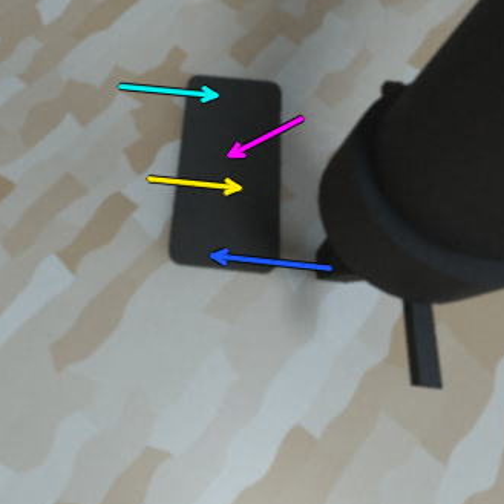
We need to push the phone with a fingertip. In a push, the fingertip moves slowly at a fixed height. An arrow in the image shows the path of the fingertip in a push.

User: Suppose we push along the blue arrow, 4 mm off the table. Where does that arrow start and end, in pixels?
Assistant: From [329, 268] to [213, 255]

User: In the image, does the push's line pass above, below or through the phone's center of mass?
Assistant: Below it

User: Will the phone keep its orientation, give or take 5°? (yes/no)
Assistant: no
